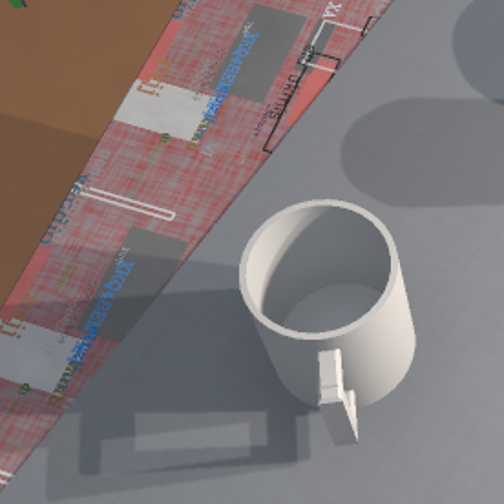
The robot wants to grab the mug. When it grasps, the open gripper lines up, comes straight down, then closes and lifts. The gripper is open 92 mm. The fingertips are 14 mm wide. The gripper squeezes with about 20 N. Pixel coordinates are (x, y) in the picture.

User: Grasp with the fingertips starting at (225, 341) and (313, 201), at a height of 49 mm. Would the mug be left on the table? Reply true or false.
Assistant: true
